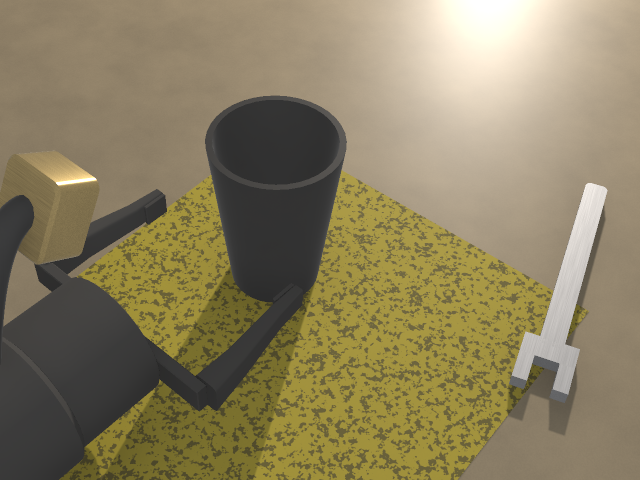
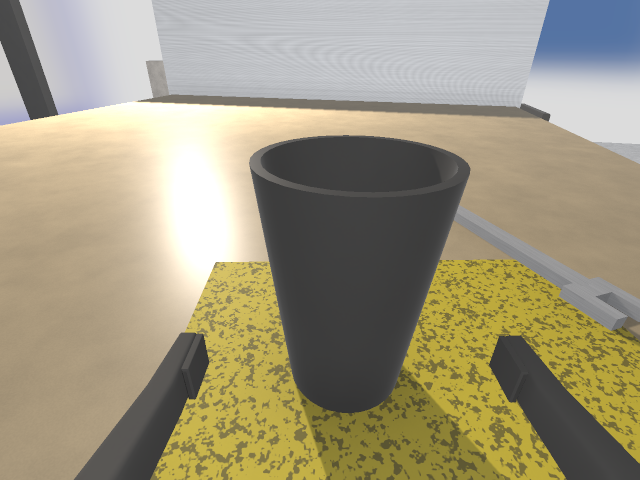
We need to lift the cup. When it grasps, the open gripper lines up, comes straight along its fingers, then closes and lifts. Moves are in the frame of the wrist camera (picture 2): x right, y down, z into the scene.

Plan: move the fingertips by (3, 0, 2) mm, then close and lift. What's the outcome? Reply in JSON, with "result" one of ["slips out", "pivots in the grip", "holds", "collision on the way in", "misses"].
{"result": "misses"}
